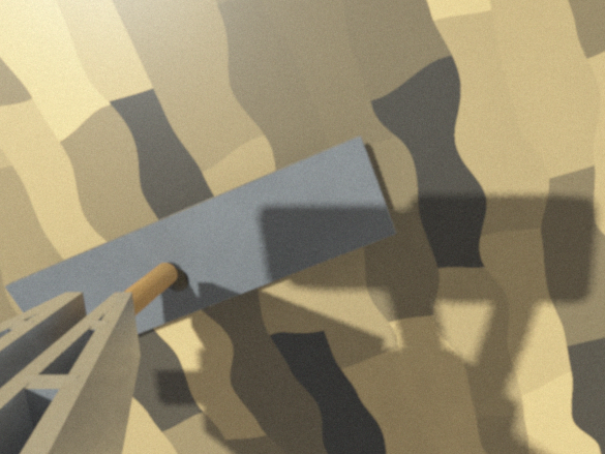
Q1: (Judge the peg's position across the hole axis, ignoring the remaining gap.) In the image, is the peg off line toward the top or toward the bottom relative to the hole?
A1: Toward the top
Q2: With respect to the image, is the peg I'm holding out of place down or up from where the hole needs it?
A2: up
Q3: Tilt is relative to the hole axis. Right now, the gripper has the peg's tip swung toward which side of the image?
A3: Right
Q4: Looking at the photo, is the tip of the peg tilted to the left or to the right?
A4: To the right.
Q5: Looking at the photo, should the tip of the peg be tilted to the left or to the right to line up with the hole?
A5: To the left.
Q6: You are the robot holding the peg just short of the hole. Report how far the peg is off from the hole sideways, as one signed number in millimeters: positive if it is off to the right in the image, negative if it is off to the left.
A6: -2.1 mm
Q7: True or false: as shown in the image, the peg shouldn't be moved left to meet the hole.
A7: True
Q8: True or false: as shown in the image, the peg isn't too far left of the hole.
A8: False
